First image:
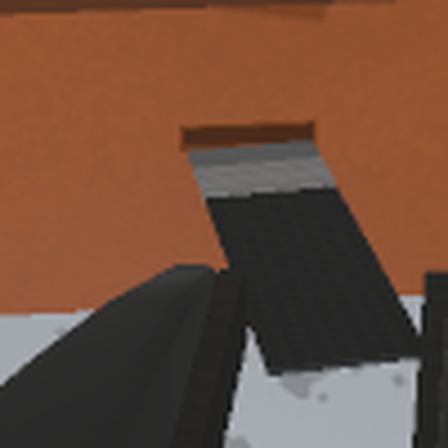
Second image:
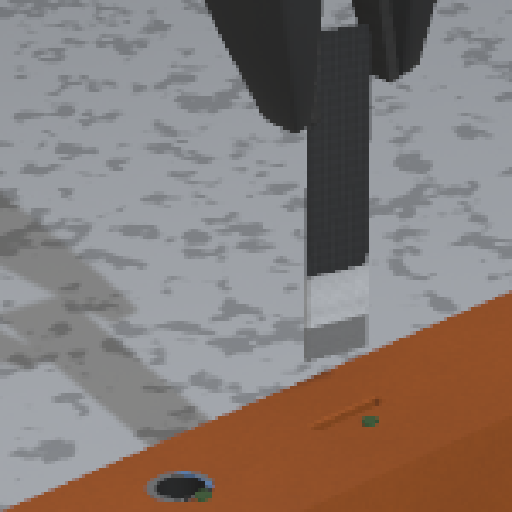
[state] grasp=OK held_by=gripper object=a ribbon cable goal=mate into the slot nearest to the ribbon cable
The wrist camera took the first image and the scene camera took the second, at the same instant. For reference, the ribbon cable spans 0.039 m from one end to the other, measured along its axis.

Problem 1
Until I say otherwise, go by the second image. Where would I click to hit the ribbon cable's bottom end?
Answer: (335, 353)
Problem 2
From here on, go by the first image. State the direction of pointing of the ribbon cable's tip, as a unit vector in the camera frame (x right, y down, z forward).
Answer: [-0.24, -0.43, 0.87]
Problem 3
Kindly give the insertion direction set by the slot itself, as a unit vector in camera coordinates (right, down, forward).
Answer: [-0.11, -0.49, 0.86]
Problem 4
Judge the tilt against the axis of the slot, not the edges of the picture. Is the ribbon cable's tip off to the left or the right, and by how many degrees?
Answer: The left, 7.6°
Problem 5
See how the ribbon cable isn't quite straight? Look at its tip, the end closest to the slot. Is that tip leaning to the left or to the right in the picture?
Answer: Left
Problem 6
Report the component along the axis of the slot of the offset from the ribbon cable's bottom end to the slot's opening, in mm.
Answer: 7.2 mm
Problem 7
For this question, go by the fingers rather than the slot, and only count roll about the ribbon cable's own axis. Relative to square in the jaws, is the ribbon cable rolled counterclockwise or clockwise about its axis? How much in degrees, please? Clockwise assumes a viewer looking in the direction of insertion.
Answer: Counterclockwise, 0.8°
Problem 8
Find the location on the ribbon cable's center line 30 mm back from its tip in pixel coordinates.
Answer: (322, 304)
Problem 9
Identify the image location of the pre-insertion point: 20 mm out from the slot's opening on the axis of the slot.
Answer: (252, 240)
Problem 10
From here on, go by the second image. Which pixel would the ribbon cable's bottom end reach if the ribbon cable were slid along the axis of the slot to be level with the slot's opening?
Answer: (338, 408)
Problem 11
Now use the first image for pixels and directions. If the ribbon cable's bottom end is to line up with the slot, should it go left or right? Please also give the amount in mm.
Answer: Left, 0.1 mm
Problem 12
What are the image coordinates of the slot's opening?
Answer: (248, 135)
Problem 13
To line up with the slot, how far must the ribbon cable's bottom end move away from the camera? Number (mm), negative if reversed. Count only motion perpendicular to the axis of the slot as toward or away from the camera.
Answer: 1.6
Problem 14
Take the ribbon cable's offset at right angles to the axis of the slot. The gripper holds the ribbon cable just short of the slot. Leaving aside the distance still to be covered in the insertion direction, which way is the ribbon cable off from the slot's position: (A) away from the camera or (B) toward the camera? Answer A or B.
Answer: B
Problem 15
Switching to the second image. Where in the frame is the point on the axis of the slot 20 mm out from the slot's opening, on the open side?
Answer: (338, 256)
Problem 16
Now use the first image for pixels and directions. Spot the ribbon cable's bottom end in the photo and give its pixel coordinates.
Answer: (250, 150)
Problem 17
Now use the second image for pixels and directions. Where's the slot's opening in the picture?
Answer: (347, 413)
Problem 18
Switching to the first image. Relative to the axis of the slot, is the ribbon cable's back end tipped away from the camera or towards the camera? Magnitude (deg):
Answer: Towards, 3.1°
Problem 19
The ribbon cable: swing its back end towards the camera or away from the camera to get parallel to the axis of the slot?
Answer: Away
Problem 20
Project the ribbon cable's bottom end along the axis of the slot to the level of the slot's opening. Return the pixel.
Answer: (249, 116)
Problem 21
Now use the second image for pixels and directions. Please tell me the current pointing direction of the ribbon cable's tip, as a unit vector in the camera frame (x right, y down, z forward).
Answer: [-0.05, 0.94, 0.34]
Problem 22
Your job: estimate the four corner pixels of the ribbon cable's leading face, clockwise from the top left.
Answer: (303, 360), (363, 344), (367, 346), (307, 361)
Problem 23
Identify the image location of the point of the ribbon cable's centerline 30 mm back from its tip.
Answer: (338, 102)
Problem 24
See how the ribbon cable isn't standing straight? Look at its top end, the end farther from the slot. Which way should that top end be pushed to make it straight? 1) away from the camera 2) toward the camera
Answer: 2
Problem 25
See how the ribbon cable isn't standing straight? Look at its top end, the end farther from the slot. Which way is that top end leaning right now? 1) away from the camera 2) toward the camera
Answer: 1
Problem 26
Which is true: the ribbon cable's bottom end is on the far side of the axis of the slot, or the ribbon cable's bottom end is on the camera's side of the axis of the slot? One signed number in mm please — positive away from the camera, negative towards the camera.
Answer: 1.3
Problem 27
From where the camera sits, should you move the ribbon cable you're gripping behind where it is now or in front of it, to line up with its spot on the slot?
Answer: In front
